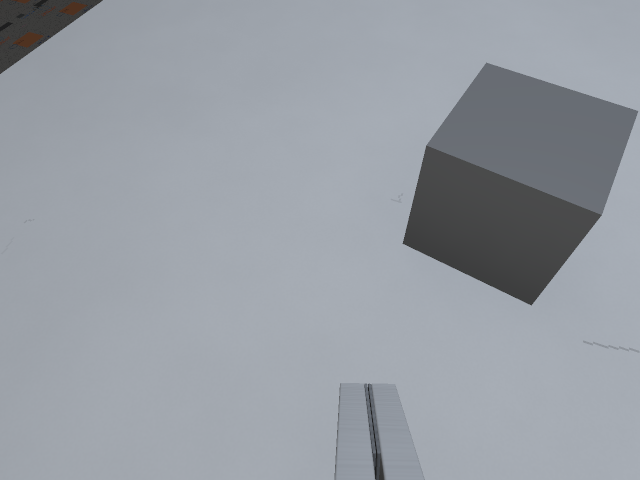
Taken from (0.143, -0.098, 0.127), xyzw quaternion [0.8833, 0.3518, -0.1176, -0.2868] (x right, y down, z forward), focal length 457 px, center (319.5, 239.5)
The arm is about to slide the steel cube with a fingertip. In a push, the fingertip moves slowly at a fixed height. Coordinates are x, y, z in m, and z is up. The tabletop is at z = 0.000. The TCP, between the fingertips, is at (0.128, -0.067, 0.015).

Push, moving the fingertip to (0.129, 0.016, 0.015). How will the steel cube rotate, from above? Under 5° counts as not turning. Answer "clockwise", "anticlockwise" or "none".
anticlockwise

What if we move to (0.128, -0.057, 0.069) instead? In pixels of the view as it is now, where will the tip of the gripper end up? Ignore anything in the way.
(433, 249)
